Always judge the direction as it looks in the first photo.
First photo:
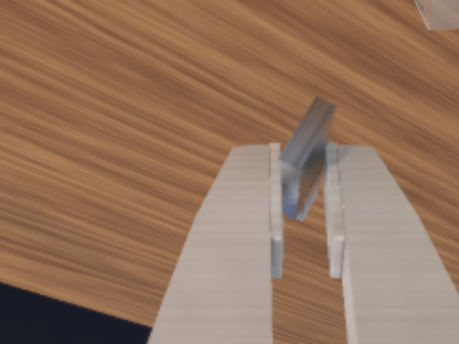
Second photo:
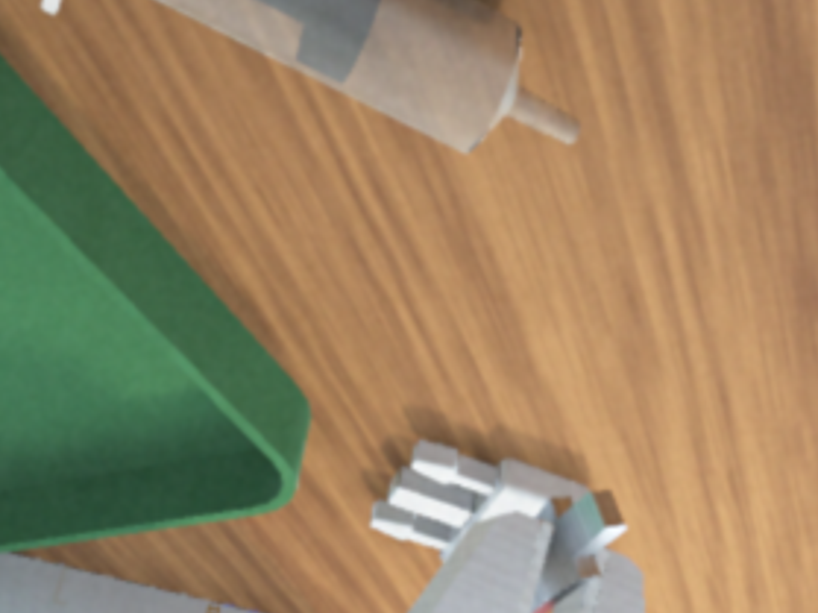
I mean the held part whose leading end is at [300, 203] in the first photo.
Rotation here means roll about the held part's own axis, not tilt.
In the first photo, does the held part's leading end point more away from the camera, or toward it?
away

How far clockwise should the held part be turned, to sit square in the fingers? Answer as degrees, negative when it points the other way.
-30
